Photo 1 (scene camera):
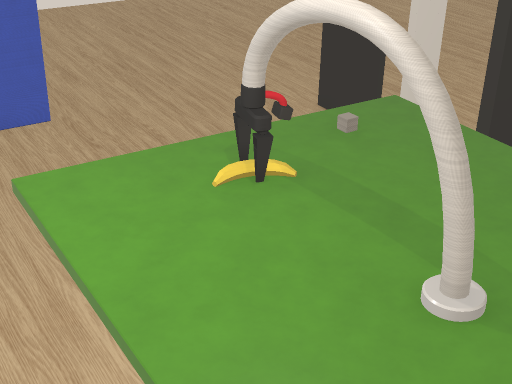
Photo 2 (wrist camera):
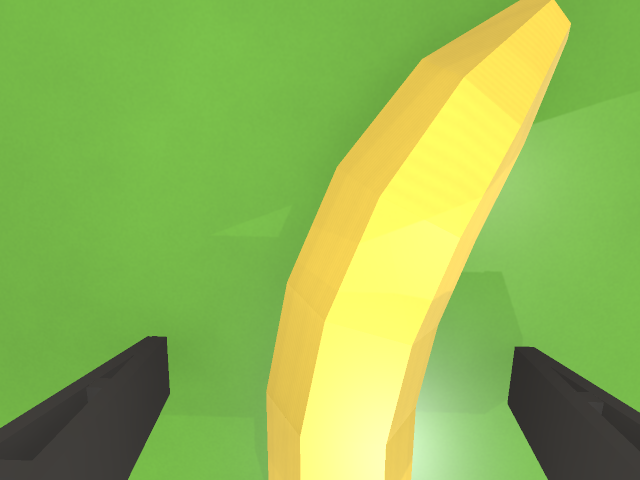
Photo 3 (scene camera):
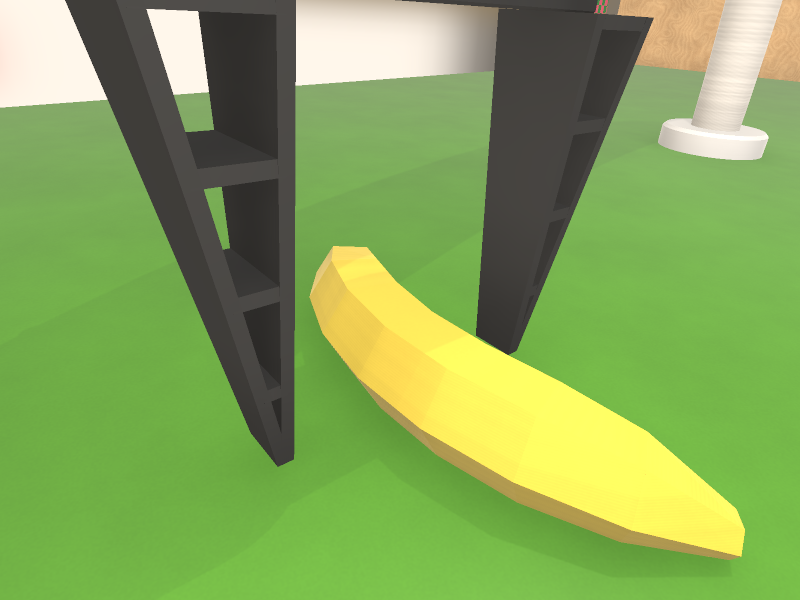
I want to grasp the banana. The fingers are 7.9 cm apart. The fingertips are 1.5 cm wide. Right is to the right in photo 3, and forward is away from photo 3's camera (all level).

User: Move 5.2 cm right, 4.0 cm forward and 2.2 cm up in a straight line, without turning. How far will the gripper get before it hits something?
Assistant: About 2.7 cm
